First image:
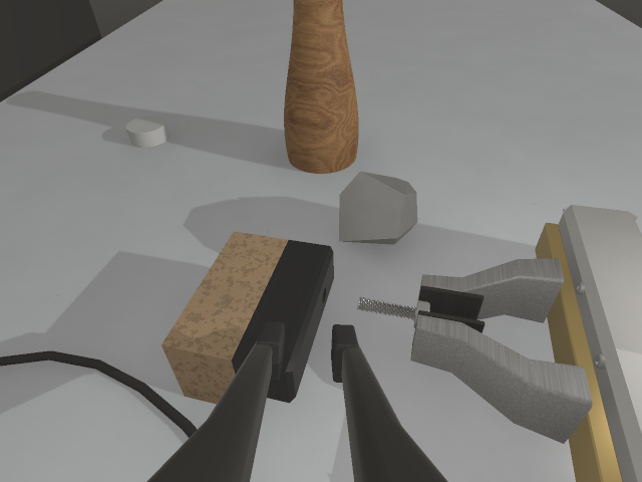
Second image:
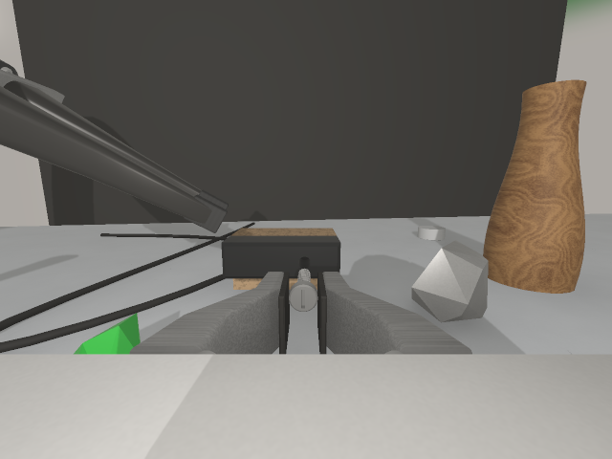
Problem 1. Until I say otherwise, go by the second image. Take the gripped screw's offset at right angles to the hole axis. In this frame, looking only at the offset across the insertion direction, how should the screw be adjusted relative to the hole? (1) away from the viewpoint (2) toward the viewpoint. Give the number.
2
